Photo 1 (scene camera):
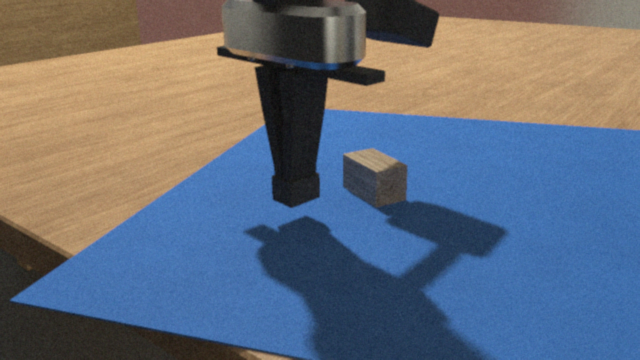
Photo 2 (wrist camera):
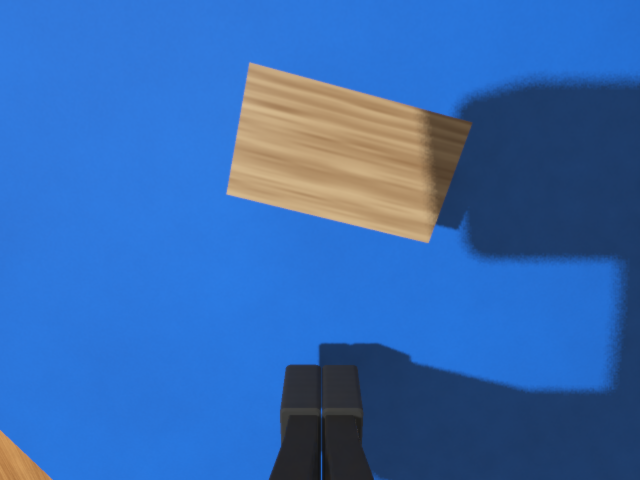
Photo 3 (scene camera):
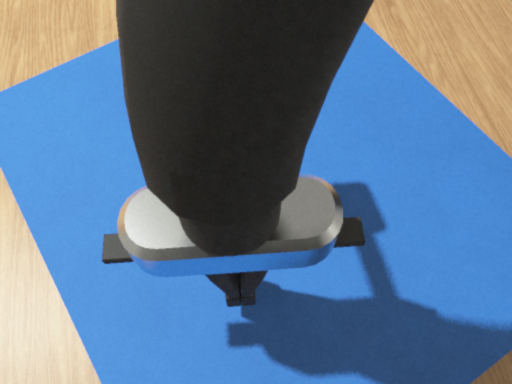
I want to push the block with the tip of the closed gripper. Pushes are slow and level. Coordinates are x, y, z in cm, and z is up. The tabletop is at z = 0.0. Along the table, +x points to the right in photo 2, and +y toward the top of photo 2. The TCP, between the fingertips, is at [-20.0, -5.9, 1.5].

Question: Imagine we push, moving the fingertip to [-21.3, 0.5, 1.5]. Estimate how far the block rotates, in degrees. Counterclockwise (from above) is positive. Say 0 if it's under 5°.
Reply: -38
